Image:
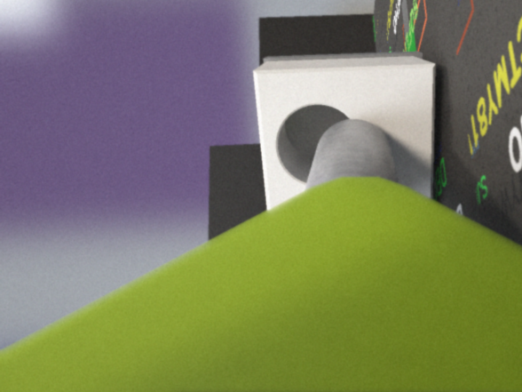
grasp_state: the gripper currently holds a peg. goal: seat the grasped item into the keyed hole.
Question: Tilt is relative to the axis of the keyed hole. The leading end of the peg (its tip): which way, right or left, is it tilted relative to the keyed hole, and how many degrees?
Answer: Right, 4°
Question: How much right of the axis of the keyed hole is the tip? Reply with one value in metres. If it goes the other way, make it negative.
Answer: 0.0151
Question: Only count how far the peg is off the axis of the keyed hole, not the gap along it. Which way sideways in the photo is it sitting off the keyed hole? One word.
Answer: right
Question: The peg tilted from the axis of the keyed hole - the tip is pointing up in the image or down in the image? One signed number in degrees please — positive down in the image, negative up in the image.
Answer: -2
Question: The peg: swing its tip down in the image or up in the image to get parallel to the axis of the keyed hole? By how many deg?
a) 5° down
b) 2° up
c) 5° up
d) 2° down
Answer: d
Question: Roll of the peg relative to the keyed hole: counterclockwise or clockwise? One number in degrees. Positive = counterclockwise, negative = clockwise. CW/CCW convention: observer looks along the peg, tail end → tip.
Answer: -2
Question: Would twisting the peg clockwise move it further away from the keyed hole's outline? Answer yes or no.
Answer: Yes
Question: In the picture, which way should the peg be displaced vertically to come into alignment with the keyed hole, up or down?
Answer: Up
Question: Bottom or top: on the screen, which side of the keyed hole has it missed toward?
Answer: bottom
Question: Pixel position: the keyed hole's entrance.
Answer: (318, 146)
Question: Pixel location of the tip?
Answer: (353, 156)
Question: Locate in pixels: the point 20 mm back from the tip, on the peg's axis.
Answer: (353, 170)
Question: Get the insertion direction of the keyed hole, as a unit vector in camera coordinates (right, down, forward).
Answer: [-0.07, -0.35, 0.93]
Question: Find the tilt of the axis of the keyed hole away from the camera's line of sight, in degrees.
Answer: 13°
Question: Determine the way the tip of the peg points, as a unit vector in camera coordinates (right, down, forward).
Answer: [0.00, -0.38, 0.92]
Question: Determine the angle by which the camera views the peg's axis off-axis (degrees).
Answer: 16°
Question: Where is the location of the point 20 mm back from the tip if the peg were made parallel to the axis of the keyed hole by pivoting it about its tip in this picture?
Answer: (357, 168)
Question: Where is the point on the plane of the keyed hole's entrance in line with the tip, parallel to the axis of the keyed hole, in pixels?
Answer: (353, 155)
